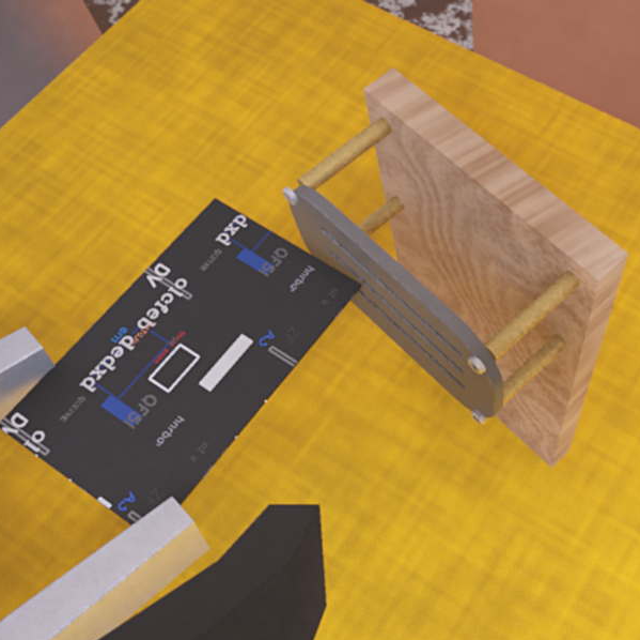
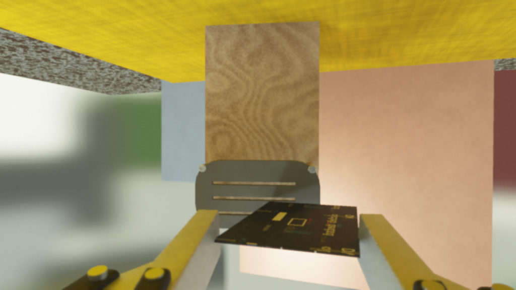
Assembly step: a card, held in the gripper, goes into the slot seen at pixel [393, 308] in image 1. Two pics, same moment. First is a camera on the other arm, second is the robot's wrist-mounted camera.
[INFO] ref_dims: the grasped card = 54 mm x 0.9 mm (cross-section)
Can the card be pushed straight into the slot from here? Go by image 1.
No. Tilt the card's back end 10 degrees toward the top of the picture and 6 degrees away from the viewer, pivoting on its tip. Shift the card 32.8 mm toward the bottom of the picture and 18.2 mm toward the viewer. Then guide it straight in.

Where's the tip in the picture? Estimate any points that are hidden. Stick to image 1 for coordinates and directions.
(287, 240)

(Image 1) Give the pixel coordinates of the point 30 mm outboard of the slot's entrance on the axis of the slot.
(310, 378)

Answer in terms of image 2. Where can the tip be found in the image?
(311, 204)

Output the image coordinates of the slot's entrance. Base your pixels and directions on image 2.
(253, 198)

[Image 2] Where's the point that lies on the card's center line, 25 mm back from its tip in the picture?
(305, 212)

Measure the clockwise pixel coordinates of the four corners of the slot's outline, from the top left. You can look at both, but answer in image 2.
(212, 196), (294, 198), (294, 201), (212, 199)

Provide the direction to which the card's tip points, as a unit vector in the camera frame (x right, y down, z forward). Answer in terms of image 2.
[0.30, -0.01, 0.95]

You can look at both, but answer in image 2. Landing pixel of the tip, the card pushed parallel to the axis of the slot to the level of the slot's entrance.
(310, 202)

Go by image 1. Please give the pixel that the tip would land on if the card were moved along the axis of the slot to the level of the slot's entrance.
(305, 226)
